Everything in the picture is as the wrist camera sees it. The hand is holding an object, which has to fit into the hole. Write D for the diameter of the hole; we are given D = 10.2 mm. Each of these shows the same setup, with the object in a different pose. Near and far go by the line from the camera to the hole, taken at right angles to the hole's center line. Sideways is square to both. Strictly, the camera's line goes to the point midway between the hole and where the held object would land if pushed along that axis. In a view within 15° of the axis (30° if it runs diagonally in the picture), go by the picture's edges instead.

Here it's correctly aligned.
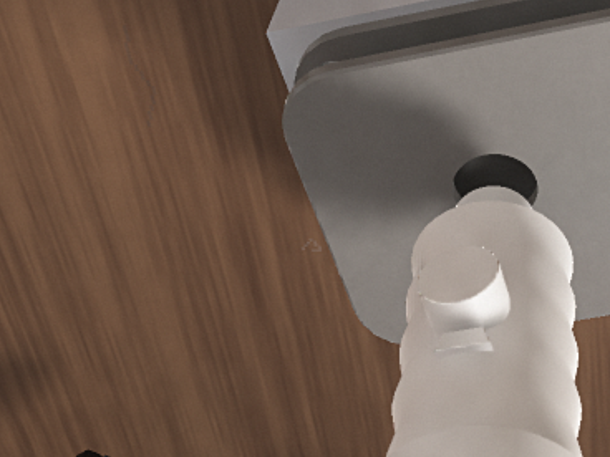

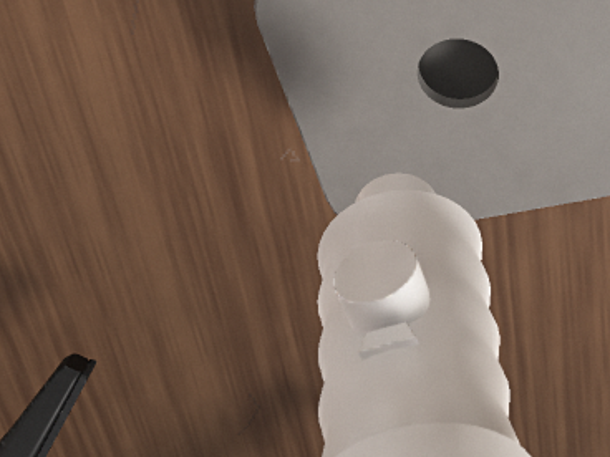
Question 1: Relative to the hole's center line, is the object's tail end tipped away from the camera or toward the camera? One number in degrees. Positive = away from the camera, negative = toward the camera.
0.9
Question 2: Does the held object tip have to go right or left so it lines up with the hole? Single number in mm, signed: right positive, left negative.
5.3
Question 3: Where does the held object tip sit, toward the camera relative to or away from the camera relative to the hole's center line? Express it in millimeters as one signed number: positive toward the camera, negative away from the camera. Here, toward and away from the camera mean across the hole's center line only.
-6.7
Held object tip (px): (396, 204)
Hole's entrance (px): (458, 74)
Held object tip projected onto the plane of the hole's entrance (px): (410, 113)

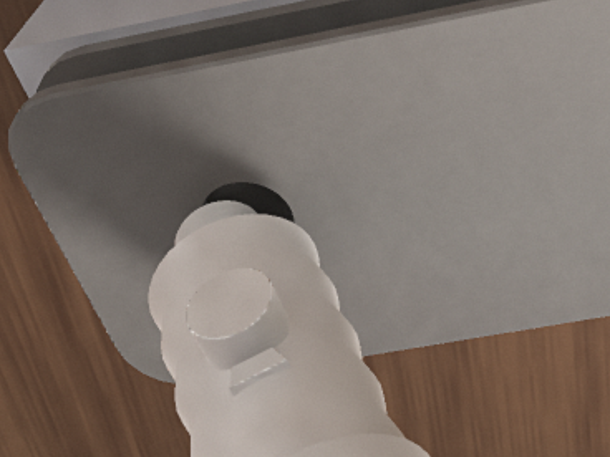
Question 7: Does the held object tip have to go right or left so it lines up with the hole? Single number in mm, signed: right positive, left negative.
2.5
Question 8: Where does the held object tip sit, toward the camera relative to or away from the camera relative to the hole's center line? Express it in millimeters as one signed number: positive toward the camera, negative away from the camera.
-1.4
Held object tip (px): (218, 234)
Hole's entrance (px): (247, 219)
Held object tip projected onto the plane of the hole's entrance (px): (222, 222)

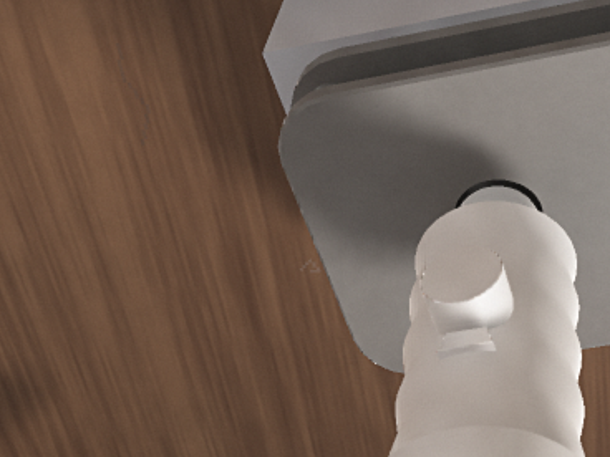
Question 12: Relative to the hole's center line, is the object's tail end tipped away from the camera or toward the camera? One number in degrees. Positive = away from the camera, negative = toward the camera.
0.0
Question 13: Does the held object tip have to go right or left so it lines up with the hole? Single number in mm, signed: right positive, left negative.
0.1
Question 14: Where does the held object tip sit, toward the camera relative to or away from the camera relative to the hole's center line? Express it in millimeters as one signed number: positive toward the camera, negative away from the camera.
-0.2
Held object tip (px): (497, 217)
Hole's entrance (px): (498, 215)
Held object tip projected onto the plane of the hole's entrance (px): (498, 216)

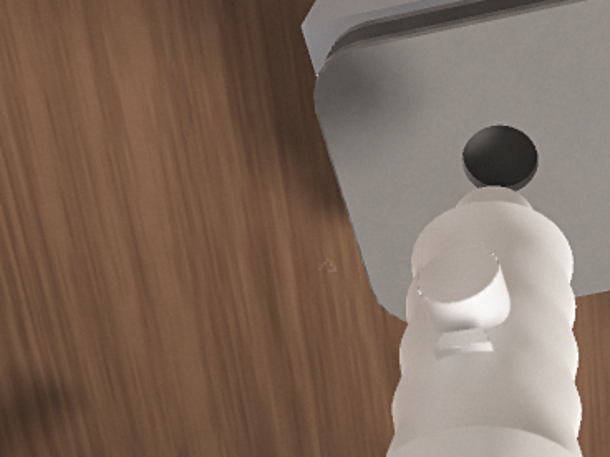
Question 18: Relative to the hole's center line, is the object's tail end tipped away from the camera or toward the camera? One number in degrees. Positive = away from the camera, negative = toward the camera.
10.4
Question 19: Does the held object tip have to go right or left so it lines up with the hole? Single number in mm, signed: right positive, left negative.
0.4
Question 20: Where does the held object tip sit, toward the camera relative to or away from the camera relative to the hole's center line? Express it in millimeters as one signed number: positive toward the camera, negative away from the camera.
2.8
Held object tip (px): (493, 217)
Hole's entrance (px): (500, 160)
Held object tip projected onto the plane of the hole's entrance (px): (497, 140)

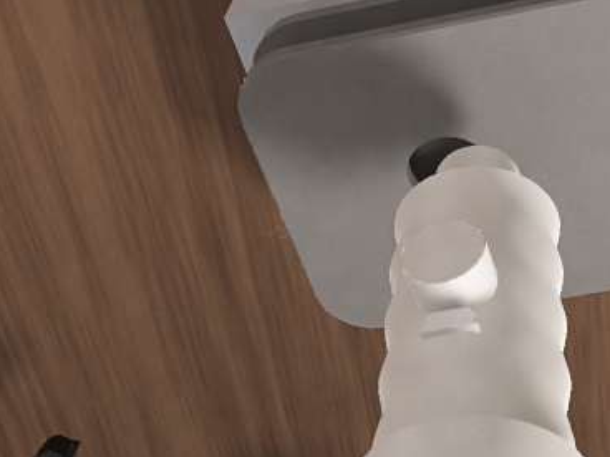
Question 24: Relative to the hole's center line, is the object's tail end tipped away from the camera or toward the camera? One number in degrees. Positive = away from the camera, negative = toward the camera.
5.3
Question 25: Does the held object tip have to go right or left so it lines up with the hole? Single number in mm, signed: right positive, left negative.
-3.3
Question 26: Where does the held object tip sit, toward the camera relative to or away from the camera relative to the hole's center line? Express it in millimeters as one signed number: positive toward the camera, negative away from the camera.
5.6
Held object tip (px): (478, 176)
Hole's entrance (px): (449, 171)
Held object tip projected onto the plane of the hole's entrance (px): (480, 135)
